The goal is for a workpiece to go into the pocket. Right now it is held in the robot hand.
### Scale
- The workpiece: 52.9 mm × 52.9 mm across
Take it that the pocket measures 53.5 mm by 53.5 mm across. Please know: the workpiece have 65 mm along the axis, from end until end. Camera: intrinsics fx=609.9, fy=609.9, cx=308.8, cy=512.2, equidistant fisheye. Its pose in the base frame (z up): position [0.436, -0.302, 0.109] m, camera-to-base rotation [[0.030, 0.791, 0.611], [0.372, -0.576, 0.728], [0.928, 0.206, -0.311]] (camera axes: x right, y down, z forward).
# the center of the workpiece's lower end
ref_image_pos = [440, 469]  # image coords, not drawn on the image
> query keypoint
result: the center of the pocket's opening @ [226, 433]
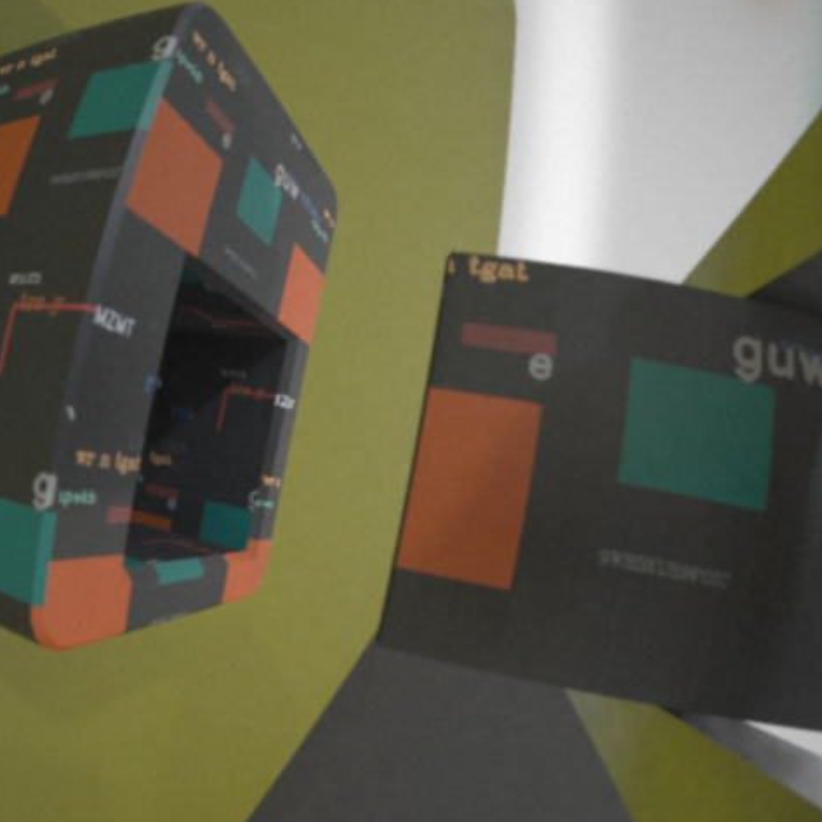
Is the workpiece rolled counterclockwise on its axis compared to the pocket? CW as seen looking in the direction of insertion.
no

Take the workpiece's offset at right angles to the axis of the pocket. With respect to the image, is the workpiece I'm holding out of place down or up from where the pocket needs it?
up

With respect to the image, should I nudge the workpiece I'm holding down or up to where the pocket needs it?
down

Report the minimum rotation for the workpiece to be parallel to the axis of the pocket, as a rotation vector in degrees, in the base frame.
[-1, 2, 0]

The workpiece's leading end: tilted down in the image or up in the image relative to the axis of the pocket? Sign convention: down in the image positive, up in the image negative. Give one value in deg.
1

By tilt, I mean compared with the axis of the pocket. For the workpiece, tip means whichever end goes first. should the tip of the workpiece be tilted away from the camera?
no

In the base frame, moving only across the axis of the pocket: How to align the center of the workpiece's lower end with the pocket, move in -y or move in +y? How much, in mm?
+y, 7.9 mm

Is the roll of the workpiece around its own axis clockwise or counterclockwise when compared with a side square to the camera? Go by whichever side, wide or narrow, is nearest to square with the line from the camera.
clockwise

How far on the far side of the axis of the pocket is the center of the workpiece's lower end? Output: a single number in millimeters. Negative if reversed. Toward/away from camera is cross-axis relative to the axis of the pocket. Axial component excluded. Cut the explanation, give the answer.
-10.1

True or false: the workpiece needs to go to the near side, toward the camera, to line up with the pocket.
False

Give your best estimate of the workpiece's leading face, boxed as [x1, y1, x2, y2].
[375, 258, 475, 638]

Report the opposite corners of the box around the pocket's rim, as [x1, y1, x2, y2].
[127, 263, 295, 571]

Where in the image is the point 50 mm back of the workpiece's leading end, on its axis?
[728, 523]

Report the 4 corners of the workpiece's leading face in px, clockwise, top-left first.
[446, 258], [475, 370], [431, 608], [375, 638]

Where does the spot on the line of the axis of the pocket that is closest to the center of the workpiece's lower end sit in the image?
[446, 475]

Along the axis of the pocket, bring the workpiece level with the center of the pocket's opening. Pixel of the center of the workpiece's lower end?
[203, 425]
